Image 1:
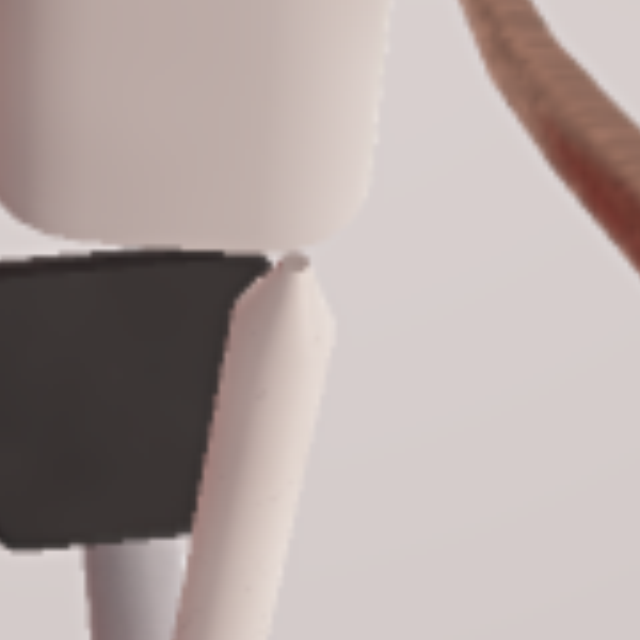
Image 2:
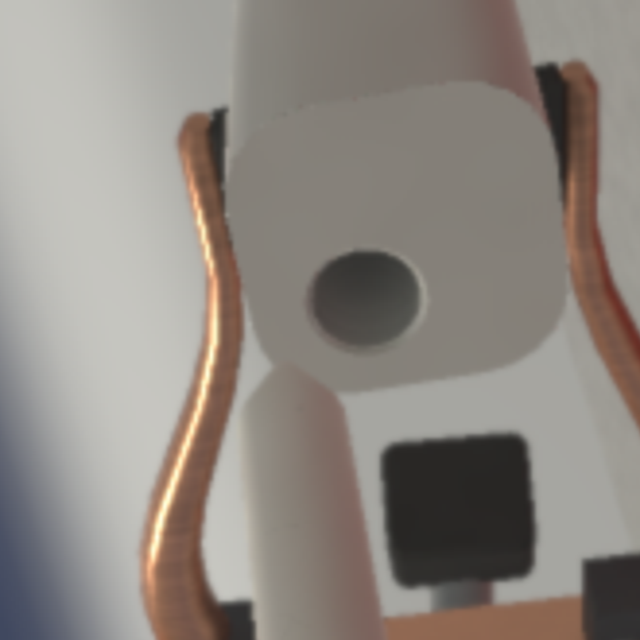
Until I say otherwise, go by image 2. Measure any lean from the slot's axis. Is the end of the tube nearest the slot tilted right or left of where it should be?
left
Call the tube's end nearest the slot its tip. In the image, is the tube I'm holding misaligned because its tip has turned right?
No
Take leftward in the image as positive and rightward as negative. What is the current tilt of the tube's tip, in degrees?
4.2°
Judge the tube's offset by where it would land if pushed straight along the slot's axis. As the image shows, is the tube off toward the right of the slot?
No
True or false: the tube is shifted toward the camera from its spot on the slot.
True
